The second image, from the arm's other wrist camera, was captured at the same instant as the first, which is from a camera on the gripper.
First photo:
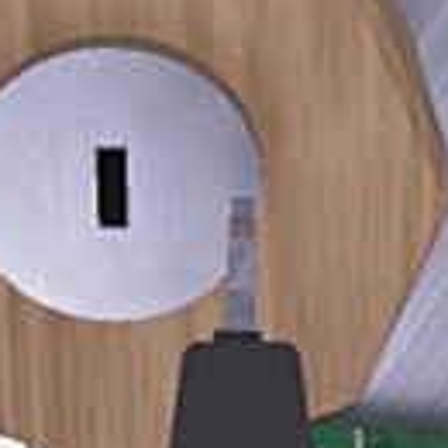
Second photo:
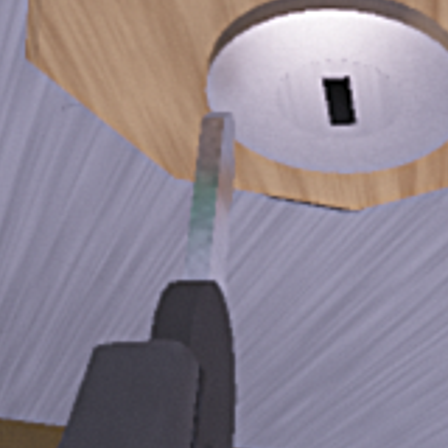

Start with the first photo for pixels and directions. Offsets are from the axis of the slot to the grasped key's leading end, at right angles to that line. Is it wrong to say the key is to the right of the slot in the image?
No
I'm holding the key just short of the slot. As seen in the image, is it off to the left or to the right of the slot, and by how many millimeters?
To the right, 13 mm
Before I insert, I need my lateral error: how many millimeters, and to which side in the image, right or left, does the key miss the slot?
13 mm, right
